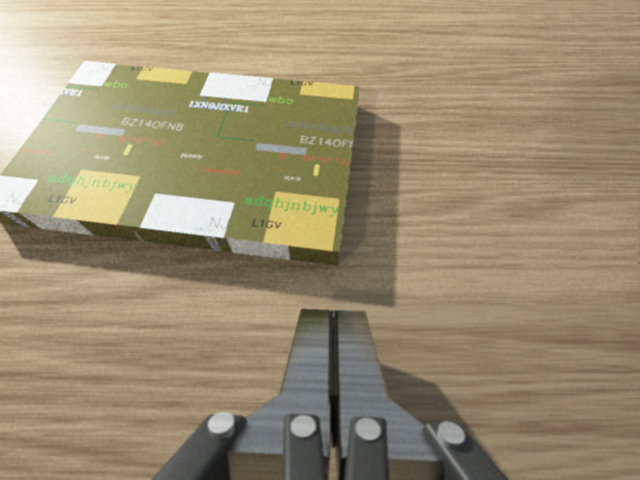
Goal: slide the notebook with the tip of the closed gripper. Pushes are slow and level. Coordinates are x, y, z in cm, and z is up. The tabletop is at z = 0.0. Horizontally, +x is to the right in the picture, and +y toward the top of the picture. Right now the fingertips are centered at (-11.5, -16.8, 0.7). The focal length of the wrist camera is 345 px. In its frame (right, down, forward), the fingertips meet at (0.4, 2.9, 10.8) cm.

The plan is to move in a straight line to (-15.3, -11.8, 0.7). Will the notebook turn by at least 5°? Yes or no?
Yes

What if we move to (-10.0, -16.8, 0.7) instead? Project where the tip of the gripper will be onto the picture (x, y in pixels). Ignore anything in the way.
(379, 331)
